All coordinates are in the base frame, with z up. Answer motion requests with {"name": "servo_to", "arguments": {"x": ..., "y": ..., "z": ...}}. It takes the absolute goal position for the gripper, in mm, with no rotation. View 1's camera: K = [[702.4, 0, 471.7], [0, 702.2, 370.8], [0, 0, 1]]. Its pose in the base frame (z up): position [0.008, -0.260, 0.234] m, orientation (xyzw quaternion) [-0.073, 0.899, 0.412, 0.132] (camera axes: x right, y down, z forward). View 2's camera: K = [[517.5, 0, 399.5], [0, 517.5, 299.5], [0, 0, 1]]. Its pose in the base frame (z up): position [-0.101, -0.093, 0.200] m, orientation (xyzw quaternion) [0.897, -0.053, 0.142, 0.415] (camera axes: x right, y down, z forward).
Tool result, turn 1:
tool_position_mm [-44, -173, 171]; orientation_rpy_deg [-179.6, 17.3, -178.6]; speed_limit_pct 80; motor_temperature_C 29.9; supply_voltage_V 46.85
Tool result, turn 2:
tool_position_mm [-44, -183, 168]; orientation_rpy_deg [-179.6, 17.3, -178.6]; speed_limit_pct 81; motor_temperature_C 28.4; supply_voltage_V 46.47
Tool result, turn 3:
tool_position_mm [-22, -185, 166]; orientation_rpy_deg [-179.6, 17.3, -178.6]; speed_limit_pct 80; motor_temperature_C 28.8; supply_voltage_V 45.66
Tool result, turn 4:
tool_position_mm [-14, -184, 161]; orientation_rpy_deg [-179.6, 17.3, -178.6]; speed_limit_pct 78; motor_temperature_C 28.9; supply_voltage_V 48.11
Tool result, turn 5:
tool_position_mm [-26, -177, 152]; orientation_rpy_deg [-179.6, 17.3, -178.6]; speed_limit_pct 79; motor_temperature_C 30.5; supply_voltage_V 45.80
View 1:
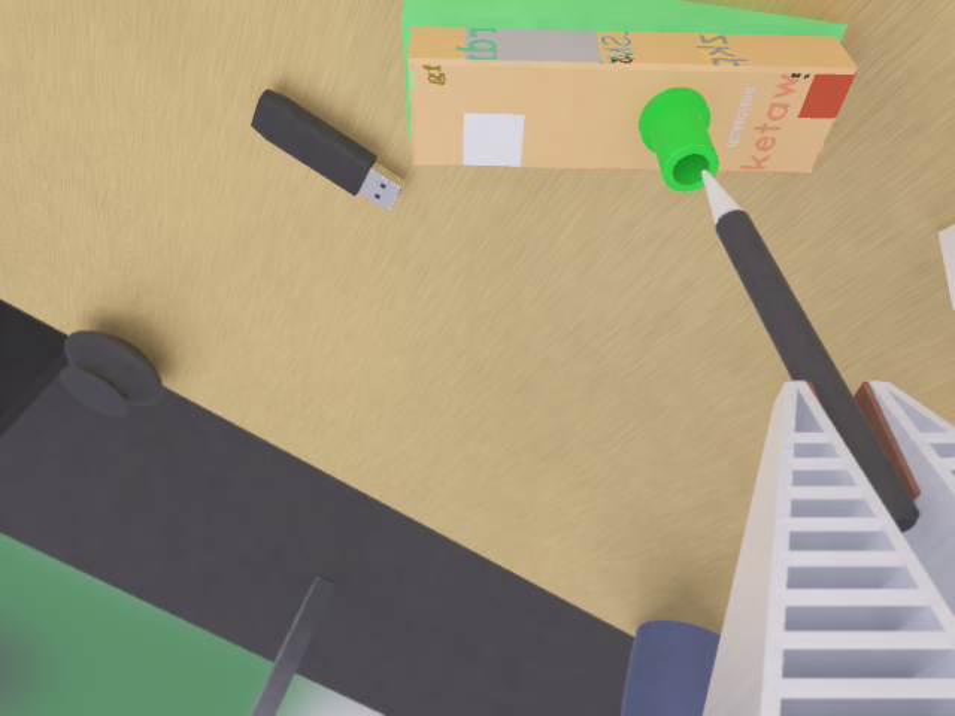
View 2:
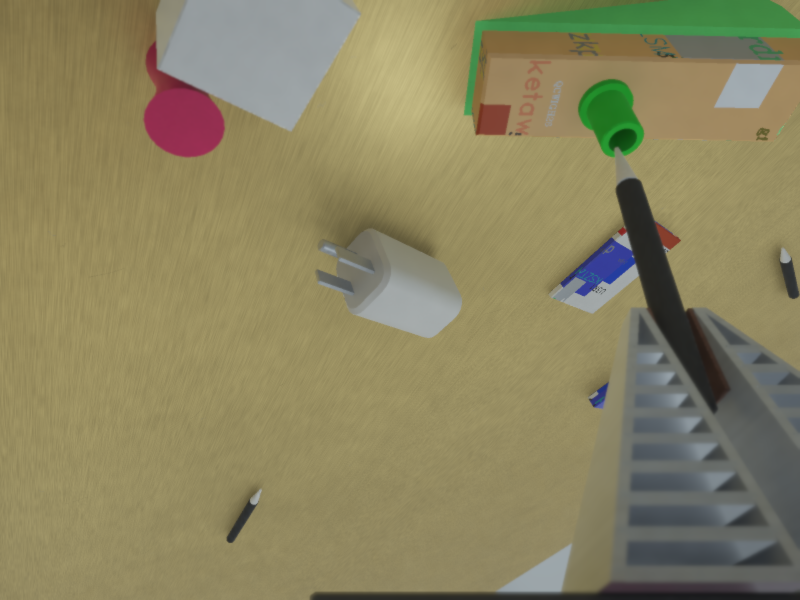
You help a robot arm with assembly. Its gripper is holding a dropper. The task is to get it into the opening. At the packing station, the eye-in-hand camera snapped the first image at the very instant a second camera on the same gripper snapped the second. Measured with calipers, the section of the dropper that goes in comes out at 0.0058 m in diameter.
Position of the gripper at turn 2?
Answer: [-44, -183, 168]

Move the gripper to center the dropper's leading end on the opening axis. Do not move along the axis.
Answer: {"name": "servo_to", "arguments": {"x": -24, "y": -176, "z": 153}}
